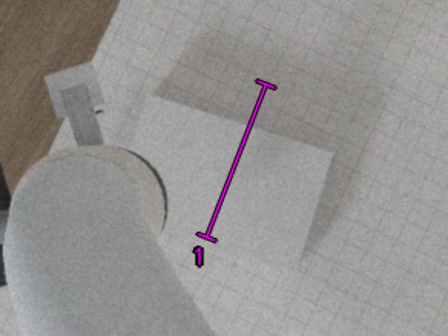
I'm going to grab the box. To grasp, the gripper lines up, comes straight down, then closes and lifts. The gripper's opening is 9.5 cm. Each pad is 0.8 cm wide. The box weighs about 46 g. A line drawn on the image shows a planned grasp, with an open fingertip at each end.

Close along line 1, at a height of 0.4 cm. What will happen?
A finger hits the box on the way in.
